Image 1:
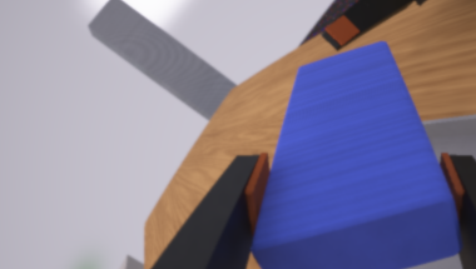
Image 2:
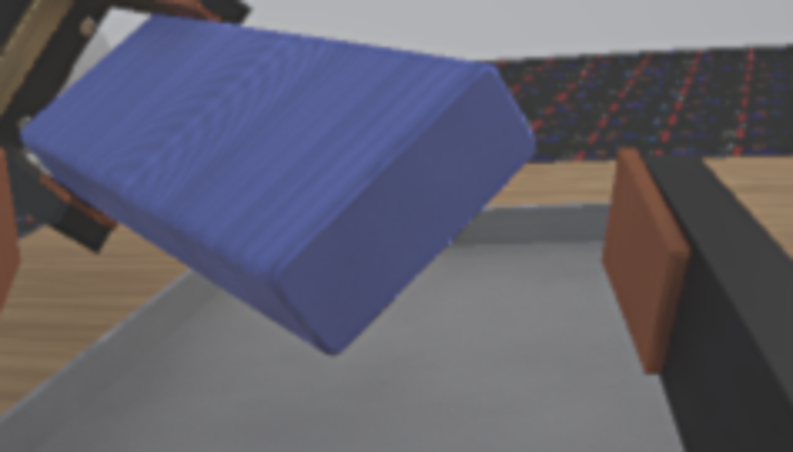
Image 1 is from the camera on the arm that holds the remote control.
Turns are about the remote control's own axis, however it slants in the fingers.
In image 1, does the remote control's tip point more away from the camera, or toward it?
away

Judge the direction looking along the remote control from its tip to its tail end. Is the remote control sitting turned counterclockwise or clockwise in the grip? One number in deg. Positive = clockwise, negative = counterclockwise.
+17
